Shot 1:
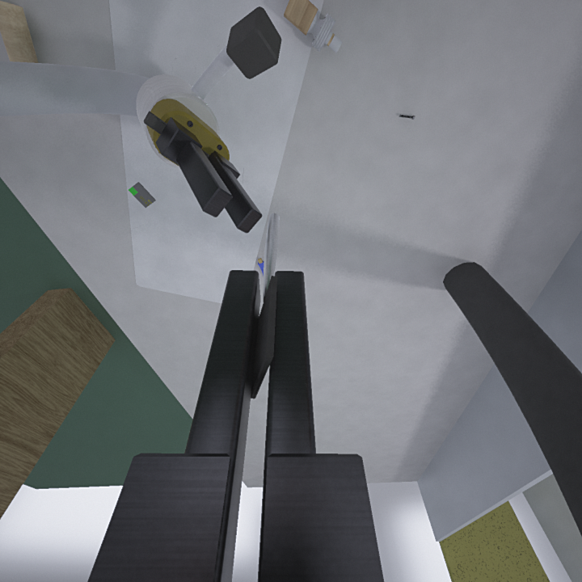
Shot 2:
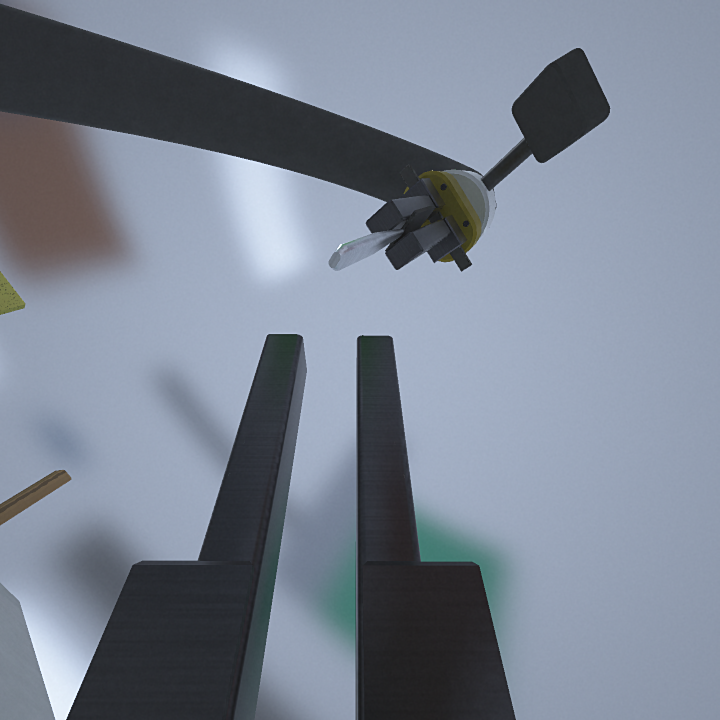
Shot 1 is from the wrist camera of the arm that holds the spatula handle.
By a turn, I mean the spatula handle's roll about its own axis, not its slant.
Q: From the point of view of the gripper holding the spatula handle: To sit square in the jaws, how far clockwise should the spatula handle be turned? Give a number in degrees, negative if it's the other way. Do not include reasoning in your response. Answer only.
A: -14

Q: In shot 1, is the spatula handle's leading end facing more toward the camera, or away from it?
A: away

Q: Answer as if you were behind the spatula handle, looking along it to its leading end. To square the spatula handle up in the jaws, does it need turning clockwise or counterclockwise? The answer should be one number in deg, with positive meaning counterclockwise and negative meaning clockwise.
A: 14

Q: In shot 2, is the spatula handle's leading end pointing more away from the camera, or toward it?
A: toward

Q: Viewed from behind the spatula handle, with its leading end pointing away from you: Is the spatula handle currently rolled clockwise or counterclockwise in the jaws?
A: clockwise
